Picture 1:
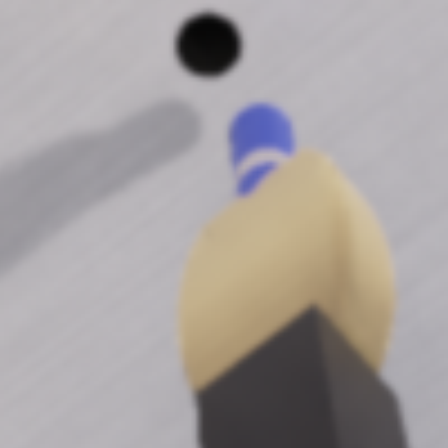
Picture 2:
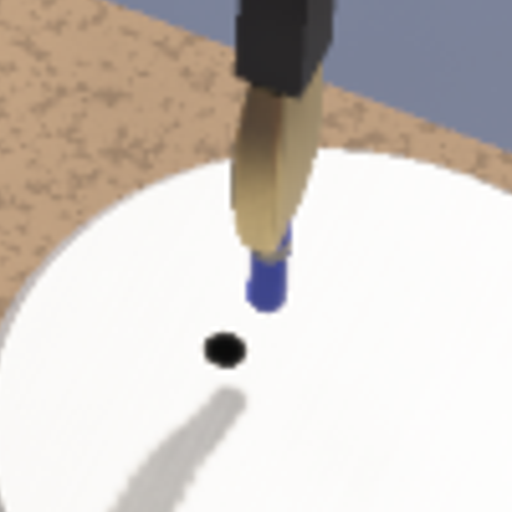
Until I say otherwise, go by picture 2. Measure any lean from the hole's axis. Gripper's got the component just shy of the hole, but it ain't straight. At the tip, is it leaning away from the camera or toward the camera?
Toward
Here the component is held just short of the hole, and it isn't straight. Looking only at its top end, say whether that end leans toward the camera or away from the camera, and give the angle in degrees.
Away from the camera, 2°
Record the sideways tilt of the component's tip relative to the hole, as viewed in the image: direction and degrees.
Right, 2°
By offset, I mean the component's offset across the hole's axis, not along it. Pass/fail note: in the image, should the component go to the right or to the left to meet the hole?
To the left
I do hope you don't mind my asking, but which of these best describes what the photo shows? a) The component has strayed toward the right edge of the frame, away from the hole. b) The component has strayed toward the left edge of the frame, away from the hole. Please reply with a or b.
a
